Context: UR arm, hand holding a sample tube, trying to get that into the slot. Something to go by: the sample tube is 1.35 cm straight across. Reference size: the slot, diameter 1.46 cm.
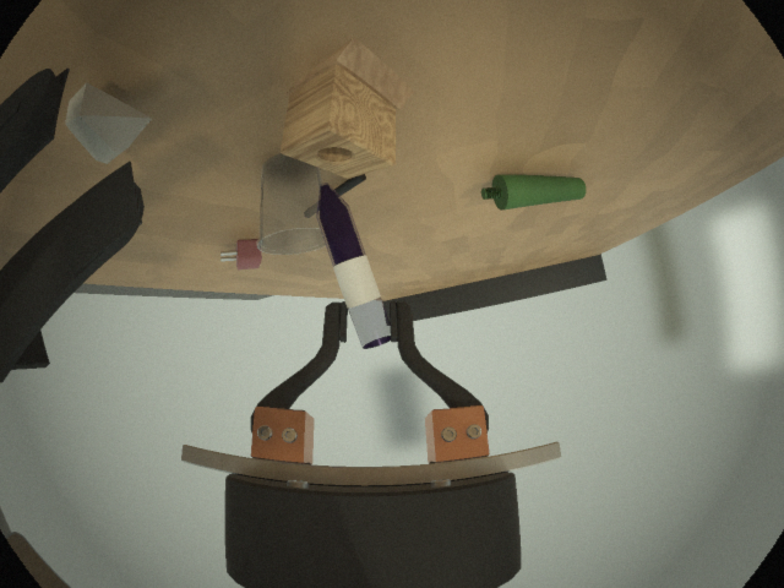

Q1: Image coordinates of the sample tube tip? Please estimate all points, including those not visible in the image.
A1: (323, 184)

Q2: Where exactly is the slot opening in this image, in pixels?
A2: (334, 156)

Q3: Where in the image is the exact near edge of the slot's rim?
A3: (335, 148)

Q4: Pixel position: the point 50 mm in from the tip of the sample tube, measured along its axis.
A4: (364, 303)

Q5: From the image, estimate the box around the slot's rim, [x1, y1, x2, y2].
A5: [317, 148, 352, 163]

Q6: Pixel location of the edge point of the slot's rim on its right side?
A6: (352, 157)

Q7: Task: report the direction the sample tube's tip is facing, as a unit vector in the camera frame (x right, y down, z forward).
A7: [-0.33, -0.94, -0.07]

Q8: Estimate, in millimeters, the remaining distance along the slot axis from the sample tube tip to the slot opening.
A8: 12 mm

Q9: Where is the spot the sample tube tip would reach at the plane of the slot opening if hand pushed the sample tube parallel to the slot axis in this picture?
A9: (325, 157)

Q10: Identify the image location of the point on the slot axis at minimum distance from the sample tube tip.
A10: (333, 183)

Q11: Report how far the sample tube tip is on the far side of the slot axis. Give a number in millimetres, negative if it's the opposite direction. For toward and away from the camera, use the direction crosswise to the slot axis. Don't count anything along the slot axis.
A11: 1

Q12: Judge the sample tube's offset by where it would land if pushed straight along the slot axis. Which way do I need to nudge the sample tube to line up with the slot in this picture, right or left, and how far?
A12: Right, 4 mm

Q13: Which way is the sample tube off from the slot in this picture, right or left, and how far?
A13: Left, 4 mm

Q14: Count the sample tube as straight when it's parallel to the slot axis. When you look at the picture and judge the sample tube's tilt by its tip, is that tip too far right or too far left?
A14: The tip is too far left.

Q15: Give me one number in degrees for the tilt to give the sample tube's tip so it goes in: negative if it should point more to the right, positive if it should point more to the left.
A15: -19°
